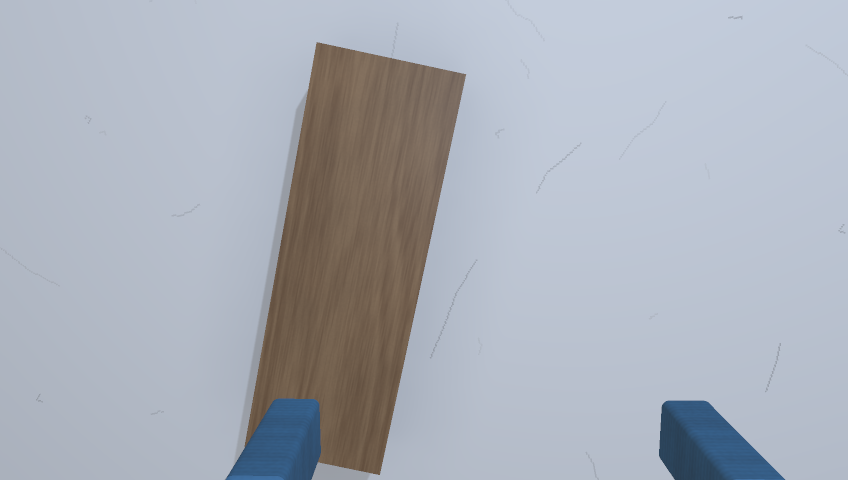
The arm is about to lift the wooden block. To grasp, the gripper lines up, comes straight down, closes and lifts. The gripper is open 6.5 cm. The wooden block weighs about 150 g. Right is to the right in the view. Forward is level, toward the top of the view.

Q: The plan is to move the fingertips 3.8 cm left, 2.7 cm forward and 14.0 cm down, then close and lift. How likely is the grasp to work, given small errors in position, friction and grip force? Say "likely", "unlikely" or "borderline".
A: likely
